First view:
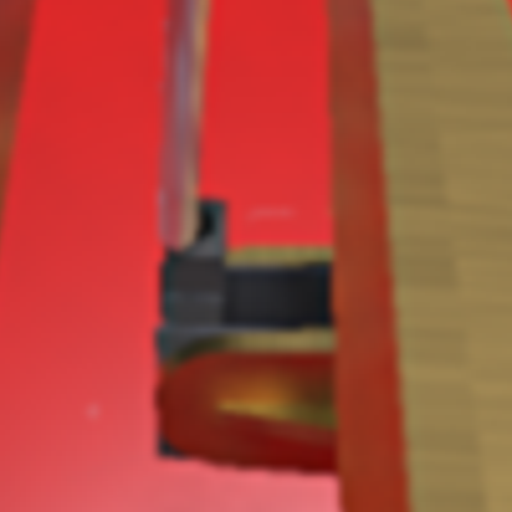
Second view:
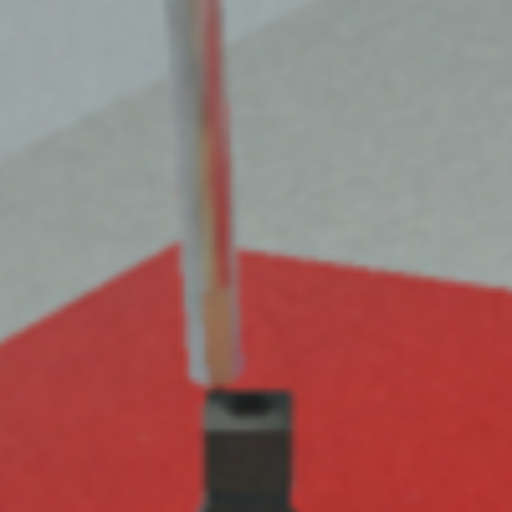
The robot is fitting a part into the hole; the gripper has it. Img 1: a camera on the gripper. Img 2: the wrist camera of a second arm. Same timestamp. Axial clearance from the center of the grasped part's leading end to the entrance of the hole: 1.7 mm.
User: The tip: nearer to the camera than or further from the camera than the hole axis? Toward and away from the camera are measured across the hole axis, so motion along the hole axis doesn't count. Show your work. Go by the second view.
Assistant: The second view: tip at [216, 377], hole at [248, 406]
The first view: tip at [176, 234], hole at [197, 223]
Let g be the gap along the axis, d the offset away from the second view's camera, and s the offset to the right in the second view
s ≈ -3.0 mm
In the second view it looks 2.7 mm out along the axis: 0.88 g + 0.47 d = 2.7
In the first view it looks -2.5 mm across the axis (right is positive): -1.0 d - 0.03 s = -2.5
Solving: g = 1.7 mm, d = 2.6 mm
Final answer: further

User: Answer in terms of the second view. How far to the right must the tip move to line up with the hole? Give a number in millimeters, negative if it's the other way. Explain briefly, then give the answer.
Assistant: Tip at [216, 377], hole at [248, 406]
Gap along the axis ≈ 1.7 mm
Pushed straight in, it lands at [216, 393]
Its miss has a component of 32.0 px to the left
Scale that way ≈ 10.66 px/mm
Offset = 32.0 / 10.66 = 3.0 mm
Final answer: 3.0

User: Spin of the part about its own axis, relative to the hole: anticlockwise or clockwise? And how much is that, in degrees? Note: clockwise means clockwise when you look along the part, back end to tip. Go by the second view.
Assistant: Can't tell exactly from this view: probably between 7° clockwise and 23° anticlockwise. A closer look or another angle would help.

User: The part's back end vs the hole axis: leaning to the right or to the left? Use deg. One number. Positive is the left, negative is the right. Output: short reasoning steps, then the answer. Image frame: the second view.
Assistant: Tip at [216, 377]
30 mm back along its center line: [198, 68]
If it were straight, that would be at [216, 68]
The difference has a component of 18.6 px to the left
At about 11.58 px/mm, that's 18.6 / 11.58 = 1.6 mm
Its back end leans asin(1.6 / 30) = 3° that way, so its tip points to the right
Final answer: 3

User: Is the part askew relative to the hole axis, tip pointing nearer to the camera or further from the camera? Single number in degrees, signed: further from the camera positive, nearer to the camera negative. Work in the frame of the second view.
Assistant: 0
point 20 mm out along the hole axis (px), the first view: [203, 108]
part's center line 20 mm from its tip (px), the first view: [181, 124]
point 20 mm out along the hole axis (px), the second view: [250, 205]
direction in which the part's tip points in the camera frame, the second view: [0.05, 0.89, 0.45]
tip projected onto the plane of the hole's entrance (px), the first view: [176, 243]
